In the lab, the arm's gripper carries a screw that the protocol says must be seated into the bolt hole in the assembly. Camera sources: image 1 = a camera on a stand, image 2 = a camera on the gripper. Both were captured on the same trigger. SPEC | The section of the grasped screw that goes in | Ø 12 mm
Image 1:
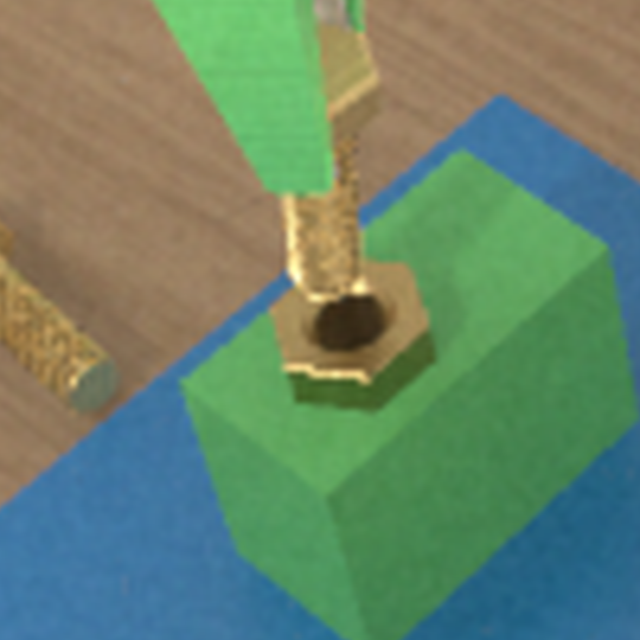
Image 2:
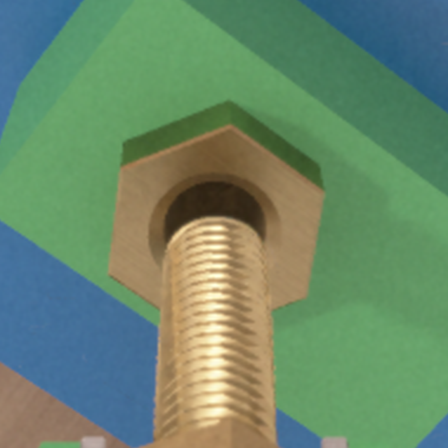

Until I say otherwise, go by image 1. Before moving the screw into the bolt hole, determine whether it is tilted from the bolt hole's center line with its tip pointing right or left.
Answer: left
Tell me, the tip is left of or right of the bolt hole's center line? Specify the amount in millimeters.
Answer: left, 1.6 mm
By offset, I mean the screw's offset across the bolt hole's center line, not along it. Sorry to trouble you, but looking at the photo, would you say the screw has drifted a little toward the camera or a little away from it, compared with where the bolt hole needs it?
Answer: away
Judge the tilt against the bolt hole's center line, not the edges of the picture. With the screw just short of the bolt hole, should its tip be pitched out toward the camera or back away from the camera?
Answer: Out toward the camera
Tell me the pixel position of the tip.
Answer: (326, 272)
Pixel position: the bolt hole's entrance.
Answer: (348, 314)
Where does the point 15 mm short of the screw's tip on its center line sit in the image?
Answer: (322, 213)
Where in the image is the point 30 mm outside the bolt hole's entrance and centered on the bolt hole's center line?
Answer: (315, 194)
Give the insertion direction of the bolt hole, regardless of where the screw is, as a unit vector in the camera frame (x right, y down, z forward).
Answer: [0.11, 0.73, 0.68]
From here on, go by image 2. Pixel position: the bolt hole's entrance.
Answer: (215, 235)
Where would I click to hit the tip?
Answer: (216, 259)
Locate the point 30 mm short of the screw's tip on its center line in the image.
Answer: (215, 426)
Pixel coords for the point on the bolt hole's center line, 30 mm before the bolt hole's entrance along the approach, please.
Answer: (217, 353)
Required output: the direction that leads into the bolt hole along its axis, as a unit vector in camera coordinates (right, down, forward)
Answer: [0.00, -0.37, 0.93]
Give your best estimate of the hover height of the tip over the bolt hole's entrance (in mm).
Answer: 10.8 mm
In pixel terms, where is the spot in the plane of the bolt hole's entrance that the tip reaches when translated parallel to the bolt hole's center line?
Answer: (215, 221)
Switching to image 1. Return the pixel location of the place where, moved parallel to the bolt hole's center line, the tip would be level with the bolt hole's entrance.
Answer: (337, 314)
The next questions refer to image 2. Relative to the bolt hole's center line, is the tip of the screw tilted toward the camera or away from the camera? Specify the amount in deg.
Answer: toward, 8°
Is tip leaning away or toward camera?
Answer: toward
